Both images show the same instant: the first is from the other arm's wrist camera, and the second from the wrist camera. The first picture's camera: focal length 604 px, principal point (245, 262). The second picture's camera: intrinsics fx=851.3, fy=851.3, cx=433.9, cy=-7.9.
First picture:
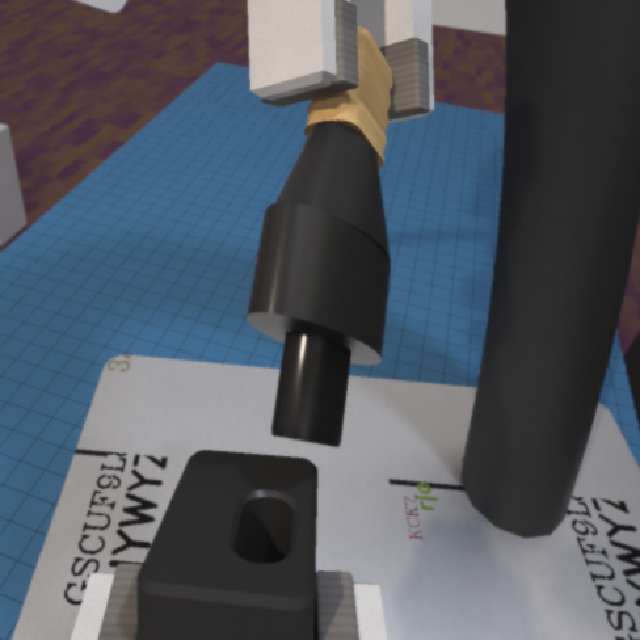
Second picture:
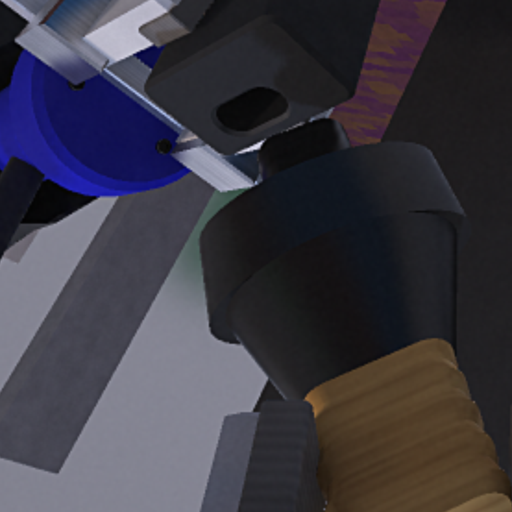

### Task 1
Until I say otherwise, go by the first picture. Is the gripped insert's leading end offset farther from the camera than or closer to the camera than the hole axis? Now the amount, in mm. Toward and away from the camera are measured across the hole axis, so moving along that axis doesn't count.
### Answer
14 mm farther
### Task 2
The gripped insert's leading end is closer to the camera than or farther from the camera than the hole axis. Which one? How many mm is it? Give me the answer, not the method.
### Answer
14 mm farther
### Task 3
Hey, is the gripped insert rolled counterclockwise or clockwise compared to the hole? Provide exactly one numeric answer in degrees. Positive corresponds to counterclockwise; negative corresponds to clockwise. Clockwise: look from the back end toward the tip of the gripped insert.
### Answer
-27
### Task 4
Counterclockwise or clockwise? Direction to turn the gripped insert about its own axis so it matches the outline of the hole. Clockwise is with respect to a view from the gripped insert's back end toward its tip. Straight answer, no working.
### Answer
Counterclockwise
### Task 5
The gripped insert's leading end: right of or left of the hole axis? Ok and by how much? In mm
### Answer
8 mm right
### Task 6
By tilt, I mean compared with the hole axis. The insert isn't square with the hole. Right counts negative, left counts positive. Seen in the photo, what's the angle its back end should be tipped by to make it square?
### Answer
6°
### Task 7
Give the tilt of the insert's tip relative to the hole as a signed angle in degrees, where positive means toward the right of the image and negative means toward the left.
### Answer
-6°
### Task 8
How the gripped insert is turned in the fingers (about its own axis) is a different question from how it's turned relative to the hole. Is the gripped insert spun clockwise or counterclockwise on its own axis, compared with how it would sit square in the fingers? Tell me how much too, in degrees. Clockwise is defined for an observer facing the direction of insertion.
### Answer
10 degrees counterclockwise
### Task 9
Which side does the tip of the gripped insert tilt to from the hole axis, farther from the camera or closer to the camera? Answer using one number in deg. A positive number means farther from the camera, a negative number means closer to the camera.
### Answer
-28
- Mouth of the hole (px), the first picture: (265, 523)
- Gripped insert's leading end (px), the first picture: (306, 441)
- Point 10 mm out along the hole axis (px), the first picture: (266, 476)
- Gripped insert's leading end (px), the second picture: (301, 143)
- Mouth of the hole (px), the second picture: (250, 112)
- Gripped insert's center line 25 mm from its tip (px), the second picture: (323, 211)
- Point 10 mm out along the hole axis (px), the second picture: (238, 143)
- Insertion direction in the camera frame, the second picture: [0.12, -0.63, 0.77]
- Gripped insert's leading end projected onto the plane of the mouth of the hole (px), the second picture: (311, 110)
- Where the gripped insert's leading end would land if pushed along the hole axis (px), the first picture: (304, 486)
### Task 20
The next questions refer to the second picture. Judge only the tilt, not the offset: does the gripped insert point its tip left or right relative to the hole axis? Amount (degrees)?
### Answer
19 degrees left
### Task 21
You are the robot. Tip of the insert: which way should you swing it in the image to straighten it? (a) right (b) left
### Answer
a
